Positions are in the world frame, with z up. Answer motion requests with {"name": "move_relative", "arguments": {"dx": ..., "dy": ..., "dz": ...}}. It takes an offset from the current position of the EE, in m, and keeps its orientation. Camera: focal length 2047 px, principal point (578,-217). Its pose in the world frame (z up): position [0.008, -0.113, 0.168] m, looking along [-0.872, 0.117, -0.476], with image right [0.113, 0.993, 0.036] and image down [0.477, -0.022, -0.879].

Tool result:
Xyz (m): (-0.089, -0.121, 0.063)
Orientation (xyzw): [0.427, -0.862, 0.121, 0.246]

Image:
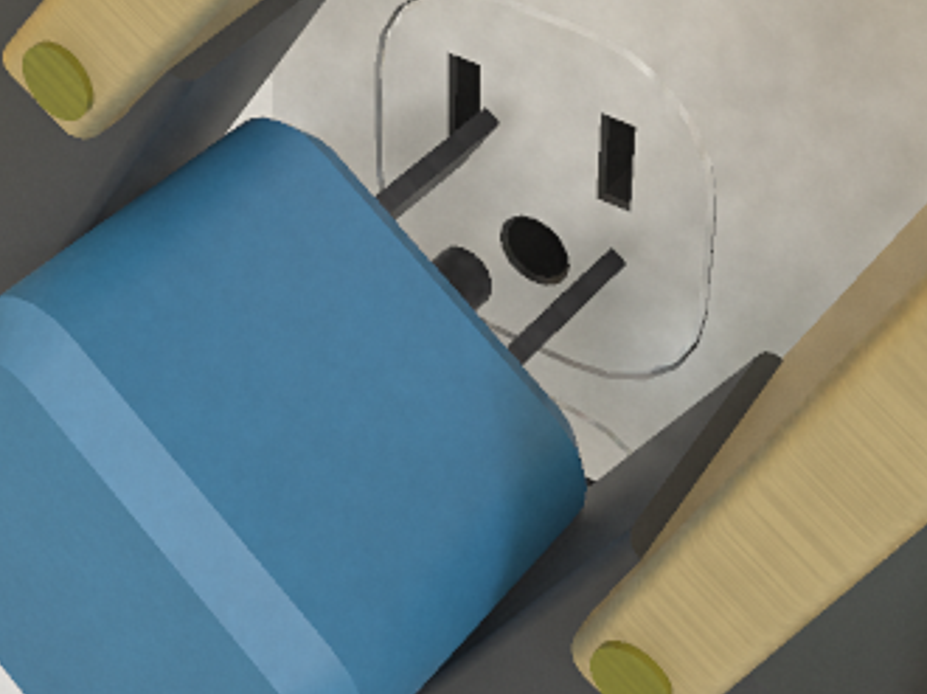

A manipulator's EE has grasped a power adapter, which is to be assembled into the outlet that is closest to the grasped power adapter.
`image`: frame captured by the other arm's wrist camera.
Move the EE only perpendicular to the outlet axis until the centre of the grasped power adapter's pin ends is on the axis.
{"name": "move_relative", "arguments": {"dx": 0.000, "dy": 0.000, "dz": 0.001}}
